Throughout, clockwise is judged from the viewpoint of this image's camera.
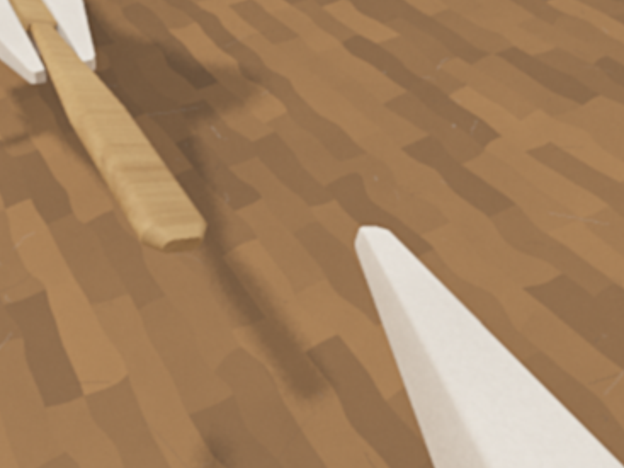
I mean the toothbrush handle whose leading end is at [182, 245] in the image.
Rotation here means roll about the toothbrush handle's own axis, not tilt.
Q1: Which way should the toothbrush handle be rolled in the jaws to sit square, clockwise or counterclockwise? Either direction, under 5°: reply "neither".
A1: counterclockwise
